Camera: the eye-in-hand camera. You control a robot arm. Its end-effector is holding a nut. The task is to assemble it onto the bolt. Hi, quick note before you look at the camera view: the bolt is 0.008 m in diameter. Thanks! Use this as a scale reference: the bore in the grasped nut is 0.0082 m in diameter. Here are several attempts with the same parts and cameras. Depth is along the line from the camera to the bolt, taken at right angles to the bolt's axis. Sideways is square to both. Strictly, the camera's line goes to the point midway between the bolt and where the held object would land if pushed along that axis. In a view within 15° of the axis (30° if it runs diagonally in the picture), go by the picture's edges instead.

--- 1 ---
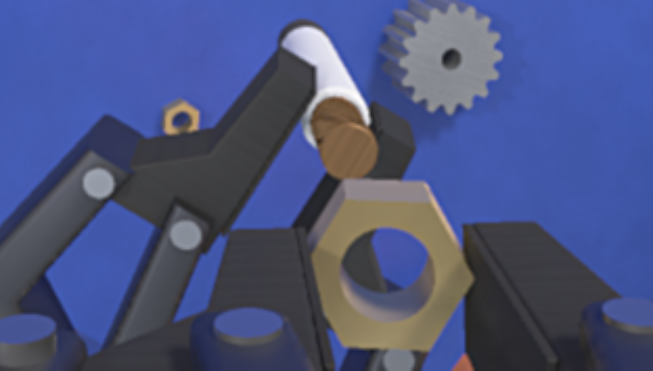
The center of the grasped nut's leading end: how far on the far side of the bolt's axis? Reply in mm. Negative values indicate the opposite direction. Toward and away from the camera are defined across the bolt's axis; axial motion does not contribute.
-5

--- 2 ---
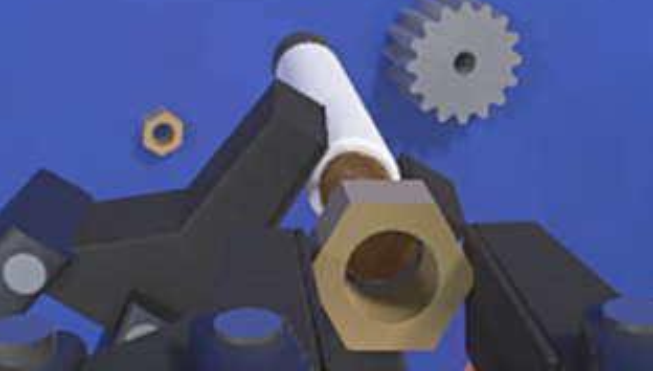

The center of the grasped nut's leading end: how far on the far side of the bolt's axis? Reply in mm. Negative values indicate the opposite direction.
0

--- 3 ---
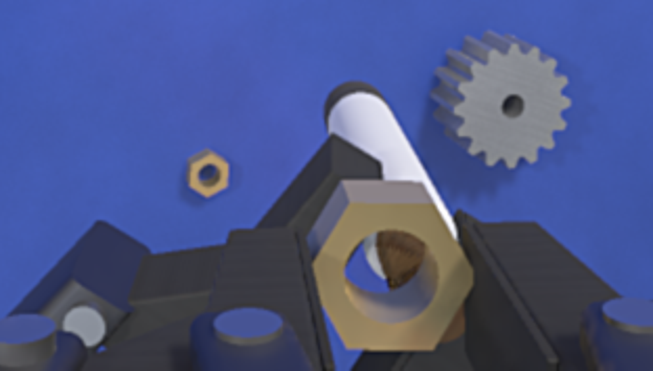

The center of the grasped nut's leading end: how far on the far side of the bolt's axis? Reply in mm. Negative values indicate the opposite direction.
-7
